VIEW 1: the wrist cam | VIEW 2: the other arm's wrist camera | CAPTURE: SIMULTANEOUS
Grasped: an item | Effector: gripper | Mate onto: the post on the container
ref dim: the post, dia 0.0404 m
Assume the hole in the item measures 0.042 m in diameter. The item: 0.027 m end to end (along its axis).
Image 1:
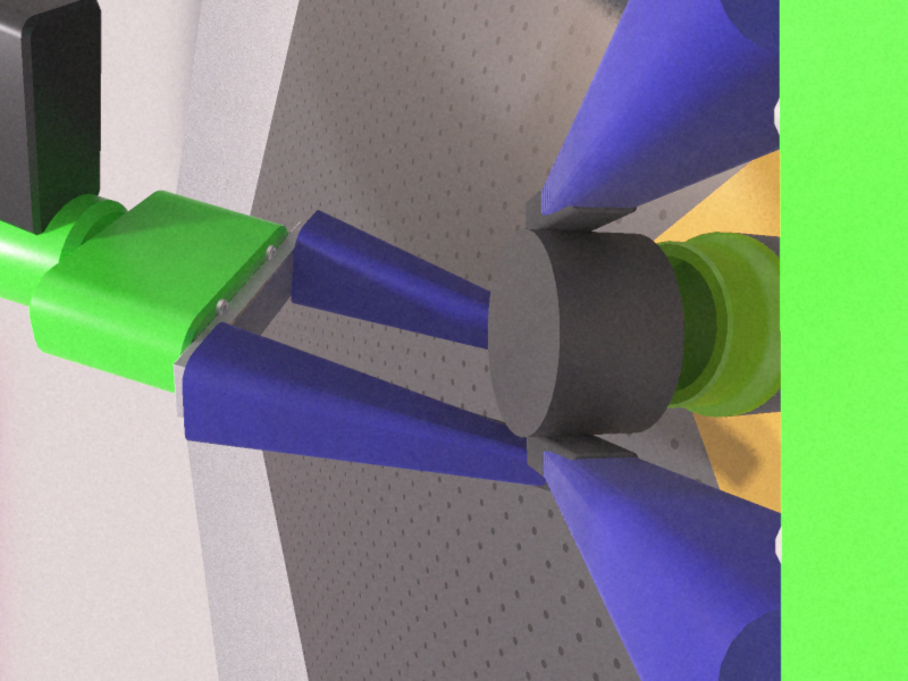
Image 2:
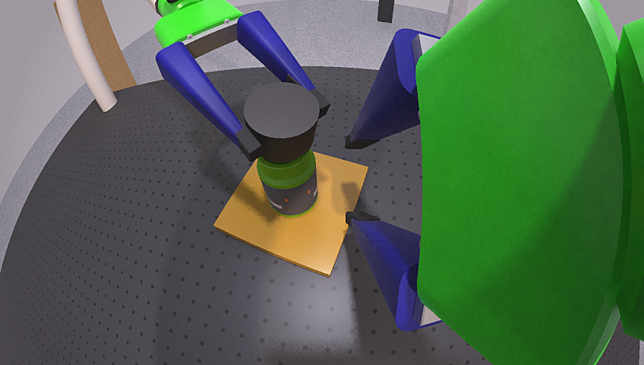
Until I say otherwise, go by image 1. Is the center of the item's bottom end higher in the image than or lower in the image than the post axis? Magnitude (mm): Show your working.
Leading end at (629, 333), post at (661, 324)
Gap along the axis ≈ 11.5 mm
Pushed straight on, it lands at (665, 333)
Its miss has a component of 8.4 px toward the bottom of the picture
Scale that way ≈ 4.15 px/mm
Offset = 8.4 / 4.15 = 2.0 mm
Final answer: 2.0 mm lower
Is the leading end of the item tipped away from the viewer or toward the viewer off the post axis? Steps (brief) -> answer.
If it were straight, the item would be seen about 47° from end-on
It's seen about 61° from end-on
Its rear end leans 61 - 47 = 14° away from the viewer, so its leading end points toward the viewer
Final answer: Toward
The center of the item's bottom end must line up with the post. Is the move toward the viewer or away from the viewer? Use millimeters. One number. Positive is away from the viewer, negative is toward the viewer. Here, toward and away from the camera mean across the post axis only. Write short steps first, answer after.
Image 1: leading end at (629, 333), post at (661, 324)
Image 2: leading end at (281, 133), post at (282, 147)
Let g be the gap along the axis, d the offset away from image 1's camera, and s the offset downward in image 1
s ≈ 2.0 mm
In image 1 it looks 7.3 mm out along the axis: 0.7 g + 0.71 d - 0.01 s = 7.3
In image 2 it looks 9.5 mm out along the axis: 0.71 g - 0.62 d + 0.33 s = 9.5
Solving: g = 11.5 mm, d = -1.1 mm
Final answer: 1.1
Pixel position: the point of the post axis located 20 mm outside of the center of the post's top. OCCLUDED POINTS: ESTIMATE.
(597, 324)
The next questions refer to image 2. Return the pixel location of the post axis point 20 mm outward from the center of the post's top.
(278, 126)
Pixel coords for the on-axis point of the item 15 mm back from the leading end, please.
(281, 119)
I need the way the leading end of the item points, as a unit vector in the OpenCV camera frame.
[-0.15, 0.41, 0.90]
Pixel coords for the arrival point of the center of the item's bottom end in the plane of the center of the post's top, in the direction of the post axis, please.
(283, 144)
